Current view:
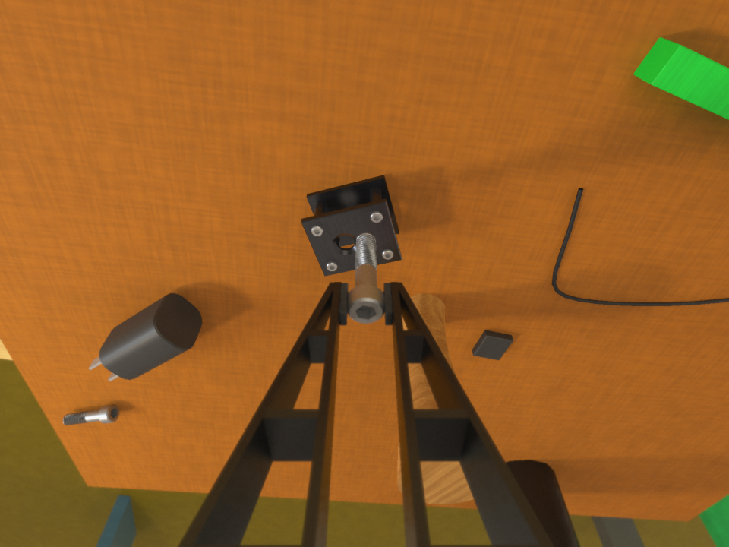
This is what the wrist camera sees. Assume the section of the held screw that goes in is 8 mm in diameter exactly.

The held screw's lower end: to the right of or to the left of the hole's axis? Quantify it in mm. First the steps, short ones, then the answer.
Tip at (366, 240), hole at (345, 244)
Gap along the axis ≈ 15.7 mm
Pushed straight in, it lands at (366, 219)
Its miss has a component of 19.5 px right
Scale that way ≈ 2.33 px/mm
Offset = 19.5 / 2.33 = 8.4 mm
Answer: Right, 8.4 mm
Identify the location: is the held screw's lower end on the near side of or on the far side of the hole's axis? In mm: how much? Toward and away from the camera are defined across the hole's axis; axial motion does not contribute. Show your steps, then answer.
Tip at (366, 240), hole at (345, 244)
Gap along the axis ≈ 15.7 mm
Pushed straight in, it lands at (366, 219)
Its miss has a component of 26.1 px to the near side
Scale that way ≈ 1.94 px/mm
Offset = 26.1 / 1.94 = 13.5 mm
Answer: Near side, 13.5 mm
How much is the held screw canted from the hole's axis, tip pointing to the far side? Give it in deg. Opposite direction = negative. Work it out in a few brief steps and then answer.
If it were straight, the held screw would be seen about 35° from end-on
It's seen about 39° from end-on
Its tail end leans 39 - 35 = 4° to the far side, so its tip points to the near side
Answer: -4
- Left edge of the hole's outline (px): (335, 244)
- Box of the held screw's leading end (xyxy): [356, 232, 375, 248]
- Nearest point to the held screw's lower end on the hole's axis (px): (344, 266)
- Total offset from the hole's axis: 15.8 mm
